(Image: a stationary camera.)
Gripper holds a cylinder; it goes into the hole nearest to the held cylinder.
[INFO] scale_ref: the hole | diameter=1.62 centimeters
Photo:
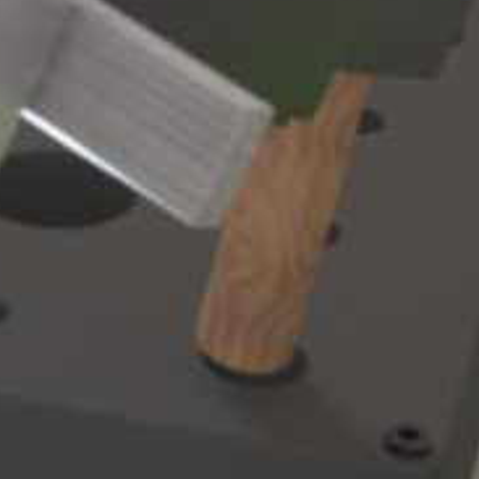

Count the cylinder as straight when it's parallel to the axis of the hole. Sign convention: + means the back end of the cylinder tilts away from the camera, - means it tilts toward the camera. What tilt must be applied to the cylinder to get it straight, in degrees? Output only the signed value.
+2

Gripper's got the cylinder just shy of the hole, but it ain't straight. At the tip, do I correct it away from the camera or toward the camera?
Toward

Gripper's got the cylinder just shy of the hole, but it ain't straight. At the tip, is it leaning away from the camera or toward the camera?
Away

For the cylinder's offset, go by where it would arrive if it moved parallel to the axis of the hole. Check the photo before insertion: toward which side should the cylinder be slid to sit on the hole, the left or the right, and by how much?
The right, 2.0 mm

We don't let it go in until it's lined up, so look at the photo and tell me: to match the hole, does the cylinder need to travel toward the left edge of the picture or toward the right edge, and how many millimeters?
Toward the right edge, 2.0 mm

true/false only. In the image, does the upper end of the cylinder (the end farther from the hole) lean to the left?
false

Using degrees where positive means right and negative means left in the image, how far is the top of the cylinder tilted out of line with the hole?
9°

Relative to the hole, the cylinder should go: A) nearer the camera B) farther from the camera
B

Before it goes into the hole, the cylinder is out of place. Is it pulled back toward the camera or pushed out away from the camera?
Pulled back
